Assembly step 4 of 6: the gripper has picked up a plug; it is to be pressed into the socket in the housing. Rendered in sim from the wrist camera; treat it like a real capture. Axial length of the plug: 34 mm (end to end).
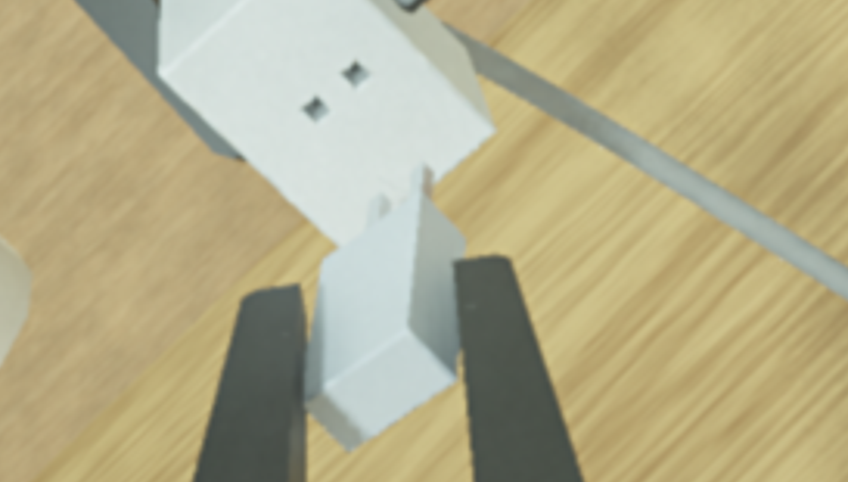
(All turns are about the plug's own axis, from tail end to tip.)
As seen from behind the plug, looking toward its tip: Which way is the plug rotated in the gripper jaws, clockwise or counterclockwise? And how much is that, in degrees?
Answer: counterclockwise, 32°

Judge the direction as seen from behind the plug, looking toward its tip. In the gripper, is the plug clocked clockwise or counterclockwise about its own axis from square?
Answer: counterclockwise
